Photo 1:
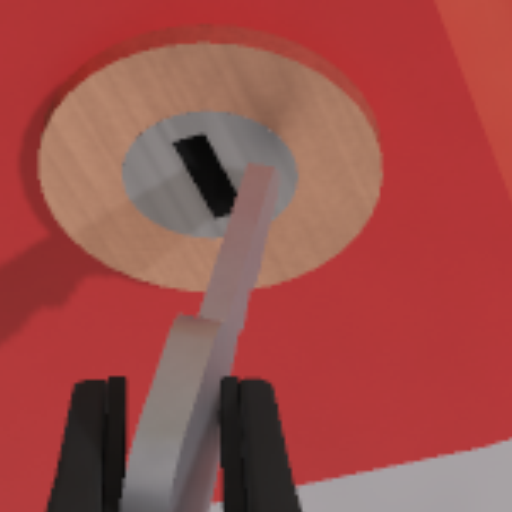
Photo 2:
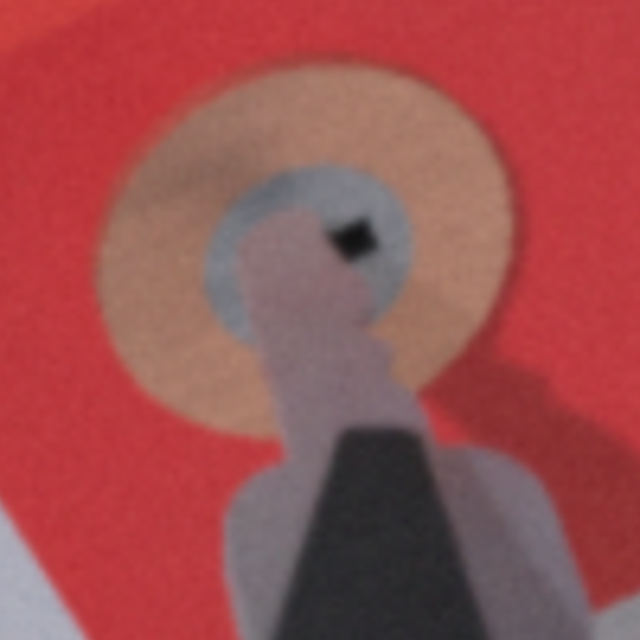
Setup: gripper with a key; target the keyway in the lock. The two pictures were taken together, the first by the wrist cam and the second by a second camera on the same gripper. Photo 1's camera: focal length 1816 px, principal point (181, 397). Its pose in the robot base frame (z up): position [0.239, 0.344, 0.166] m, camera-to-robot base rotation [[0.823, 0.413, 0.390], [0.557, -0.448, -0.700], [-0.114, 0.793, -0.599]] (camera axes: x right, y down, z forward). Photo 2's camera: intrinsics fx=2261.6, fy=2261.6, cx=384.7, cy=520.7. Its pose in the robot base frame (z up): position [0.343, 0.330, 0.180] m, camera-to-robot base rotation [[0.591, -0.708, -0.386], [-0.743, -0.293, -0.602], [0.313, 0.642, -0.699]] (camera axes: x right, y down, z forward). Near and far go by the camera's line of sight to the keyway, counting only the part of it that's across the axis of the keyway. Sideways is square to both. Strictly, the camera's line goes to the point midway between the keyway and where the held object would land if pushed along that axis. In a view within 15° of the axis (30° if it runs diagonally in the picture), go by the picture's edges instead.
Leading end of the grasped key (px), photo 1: (266, 182)
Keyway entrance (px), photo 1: (209, 176)
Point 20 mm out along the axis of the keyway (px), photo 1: (201, 359)
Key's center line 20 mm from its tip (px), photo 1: (212, 354)
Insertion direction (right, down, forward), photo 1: [0.04, -0.78, 0.63]
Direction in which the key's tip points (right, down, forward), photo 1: [0.23, -0.72, 0.65]
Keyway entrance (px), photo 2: (310, 261)
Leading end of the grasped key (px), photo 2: (293, 221)
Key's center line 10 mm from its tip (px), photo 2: (325, 326)
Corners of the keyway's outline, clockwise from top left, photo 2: (238, 276), (366, 214), (380, 247), (254, 308)
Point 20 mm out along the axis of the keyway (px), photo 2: (396, 427)
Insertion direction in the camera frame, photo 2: [-0.29, -0.59, 0.75]
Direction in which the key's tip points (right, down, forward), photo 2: [-0.22, -0.74, 0.64]
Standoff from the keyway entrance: 2.4 mm
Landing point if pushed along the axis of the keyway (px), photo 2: (283, 203)
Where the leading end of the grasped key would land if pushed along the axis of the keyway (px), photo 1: (266, 161)
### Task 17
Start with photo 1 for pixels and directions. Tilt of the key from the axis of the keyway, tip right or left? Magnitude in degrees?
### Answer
11.0 degrees right
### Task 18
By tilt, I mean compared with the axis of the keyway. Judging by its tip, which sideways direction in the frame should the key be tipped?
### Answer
Left
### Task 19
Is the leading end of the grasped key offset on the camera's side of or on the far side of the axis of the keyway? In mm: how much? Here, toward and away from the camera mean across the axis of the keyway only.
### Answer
1.9 mm to the camera's side
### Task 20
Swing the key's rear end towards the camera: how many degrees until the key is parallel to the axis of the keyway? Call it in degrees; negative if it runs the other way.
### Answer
-3.1
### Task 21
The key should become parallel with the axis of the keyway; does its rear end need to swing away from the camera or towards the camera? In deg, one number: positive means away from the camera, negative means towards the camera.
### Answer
+3.1
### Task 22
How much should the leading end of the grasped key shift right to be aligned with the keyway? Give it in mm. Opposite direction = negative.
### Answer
-4.7
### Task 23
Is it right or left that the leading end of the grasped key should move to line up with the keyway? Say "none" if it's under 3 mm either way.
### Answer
Left
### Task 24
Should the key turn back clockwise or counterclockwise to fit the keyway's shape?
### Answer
counterclockwise
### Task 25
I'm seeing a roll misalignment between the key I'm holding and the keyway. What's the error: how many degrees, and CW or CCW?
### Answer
22.8° CW
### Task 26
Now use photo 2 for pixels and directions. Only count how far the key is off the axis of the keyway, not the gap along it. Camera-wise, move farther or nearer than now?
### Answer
Farther
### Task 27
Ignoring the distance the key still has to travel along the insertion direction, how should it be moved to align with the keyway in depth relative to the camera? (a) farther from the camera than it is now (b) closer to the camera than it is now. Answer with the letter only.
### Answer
a
